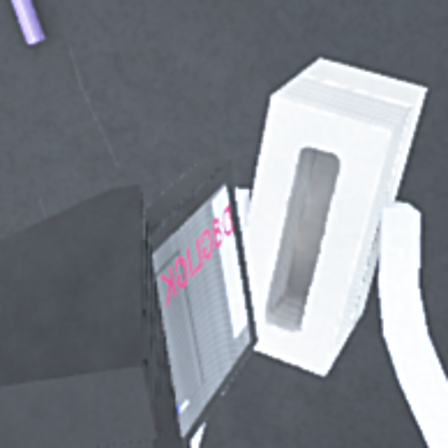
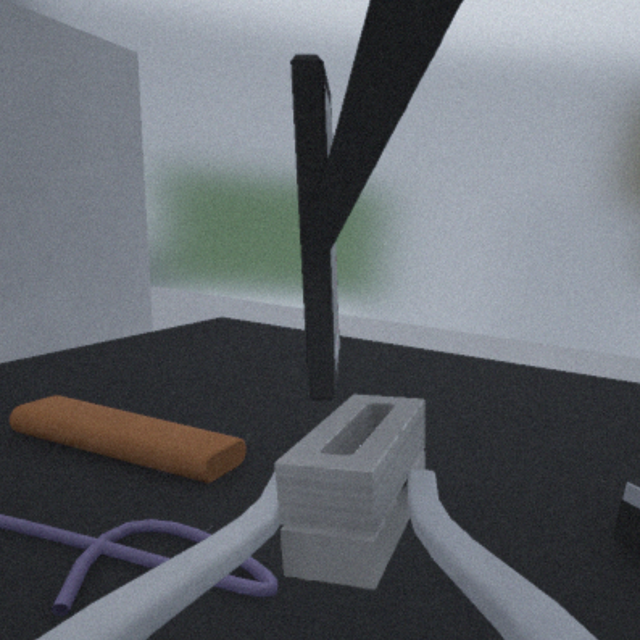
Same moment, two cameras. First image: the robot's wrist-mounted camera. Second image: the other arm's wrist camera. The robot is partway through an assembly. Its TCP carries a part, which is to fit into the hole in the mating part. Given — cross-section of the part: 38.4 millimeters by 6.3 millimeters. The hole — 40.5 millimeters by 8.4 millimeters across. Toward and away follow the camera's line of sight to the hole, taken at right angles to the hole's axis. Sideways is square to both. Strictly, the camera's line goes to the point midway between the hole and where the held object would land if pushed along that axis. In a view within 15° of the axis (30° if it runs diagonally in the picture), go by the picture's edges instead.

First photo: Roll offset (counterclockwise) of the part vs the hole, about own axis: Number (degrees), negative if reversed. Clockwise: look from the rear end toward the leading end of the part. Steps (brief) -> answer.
Across its leading end, its midline runs from (222, 251) to (242, 252)
Matched to the hole, that would run from (222, 248) to (242, 255)
So it's rolled about 18° counterclockwise
Answer: 18

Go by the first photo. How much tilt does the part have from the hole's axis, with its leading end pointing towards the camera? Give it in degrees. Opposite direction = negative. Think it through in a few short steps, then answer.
Leading end at (232, 252)
20 mm back along its center line: (189, 303)
If it were straight, that would be at (187, 299)
The difference has a component of 1.6 px farther from the camera
At about 4.64 px/mm, that's 1.6 / 4.64 = 0.3 mm
Its rear end leans asin(0.3 / 20) = 1° that way, so its leading end points closer to the camera
Answer: 1

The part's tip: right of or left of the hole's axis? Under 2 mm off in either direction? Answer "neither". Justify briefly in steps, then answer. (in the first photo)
Leading end at (232, 252), hole at (299, 245)
Gap along the axis ≈ 12.1 mm
Pushed straight in, it lands at (255, 227)
Its miss has a component of 44.3 px left
Scale that way ≈ 5.08 px/mm
Offset = 44.3 / 5.08 = 8.7 mm
Answer: Left
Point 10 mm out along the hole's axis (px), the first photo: (282, 266)
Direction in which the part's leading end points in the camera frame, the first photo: [0.39, -0.45, 0.80]
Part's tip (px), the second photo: (326, 378)
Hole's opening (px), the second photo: (361, 425)
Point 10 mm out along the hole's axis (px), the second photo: (359, 388)
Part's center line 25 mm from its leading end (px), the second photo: (322, 281)
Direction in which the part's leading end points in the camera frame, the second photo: [-0.01, 0.94, 0.35]
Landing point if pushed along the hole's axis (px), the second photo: (328, 422)

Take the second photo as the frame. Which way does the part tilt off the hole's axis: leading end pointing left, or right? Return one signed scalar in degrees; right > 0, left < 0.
0

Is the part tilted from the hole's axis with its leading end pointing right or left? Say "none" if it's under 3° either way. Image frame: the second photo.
none

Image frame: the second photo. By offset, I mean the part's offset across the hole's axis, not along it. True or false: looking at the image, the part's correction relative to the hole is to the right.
True

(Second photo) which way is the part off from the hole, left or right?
left
